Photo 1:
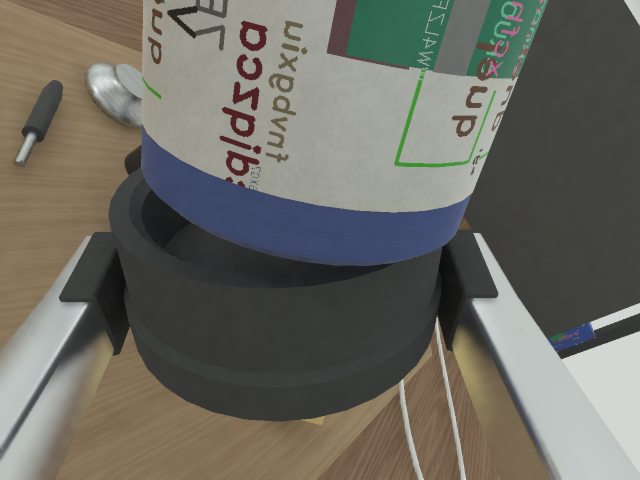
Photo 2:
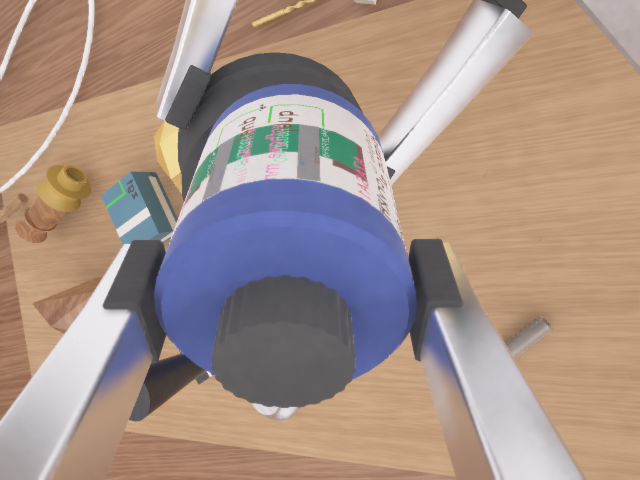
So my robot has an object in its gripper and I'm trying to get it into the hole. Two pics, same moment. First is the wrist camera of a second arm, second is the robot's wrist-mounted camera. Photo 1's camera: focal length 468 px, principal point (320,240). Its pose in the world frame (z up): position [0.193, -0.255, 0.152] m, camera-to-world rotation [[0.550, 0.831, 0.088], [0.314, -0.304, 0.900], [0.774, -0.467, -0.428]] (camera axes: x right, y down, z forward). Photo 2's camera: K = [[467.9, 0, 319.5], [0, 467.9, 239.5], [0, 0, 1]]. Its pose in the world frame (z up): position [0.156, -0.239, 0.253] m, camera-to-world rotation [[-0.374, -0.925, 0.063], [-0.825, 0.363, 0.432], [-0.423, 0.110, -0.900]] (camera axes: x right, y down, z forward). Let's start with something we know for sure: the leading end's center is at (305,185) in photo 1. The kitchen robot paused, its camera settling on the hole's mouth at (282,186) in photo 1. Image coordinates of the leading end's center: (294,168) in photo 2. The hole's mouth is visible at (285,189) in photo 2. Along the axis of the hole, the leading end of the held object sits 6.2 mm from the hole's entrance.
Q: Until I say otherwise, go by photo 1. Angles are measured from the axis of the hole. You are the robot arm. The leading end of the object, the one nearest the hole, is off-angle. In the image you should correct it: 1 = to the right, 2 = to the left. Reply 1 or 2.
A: 1
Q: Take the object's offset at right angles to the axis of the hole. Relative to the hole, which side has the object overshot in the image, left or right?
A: Right
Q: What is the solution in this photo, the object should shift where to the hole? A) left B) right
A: A
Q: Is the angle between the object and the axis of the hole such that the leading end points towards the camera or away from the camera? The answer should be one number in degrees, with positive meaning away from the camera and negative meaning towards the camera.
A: -3
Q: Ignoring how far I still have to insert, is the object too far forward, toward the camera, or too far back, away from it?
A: It's too far forward.
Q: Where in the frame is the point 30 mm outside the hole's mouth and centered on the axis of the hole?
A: (275,36)
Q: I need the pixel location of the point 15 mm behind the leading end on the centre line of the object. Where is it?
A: (320,105)
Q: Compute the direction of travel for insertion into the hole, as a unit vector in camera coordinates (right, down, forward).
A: [-0.01, 0.84, 0.54]
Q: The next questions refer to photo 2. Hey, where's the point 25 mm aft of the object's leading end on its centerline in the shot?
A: (292,213)
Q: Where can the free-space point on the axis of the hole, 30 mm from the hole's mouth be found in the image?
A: (299,247)
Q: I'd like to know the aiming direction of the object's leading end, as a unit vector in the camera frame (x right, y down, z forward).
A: [-0.01, -0.64, 0.77]
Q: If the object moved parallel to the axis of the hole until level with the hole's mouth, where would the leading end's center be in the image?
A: (291,157)
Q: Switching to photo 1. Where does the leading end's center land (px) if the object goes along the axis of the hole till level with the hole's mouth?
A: (305,214)
